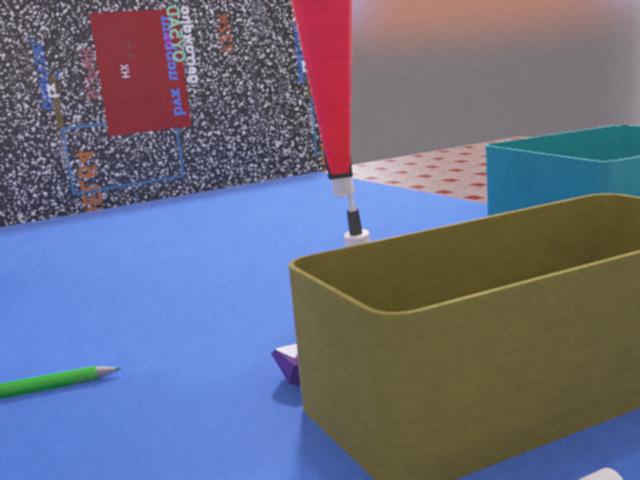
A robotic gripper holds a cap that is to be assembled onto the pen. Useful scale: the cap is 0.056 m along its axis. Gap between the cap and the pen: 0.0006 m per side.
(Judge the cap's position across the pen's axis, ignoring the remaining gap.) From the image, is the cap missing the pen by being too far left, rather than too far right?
Yes
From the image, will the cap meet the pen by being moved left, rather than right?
No
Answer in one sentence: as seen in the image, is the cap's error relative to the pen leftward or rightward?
Its error is leftward.
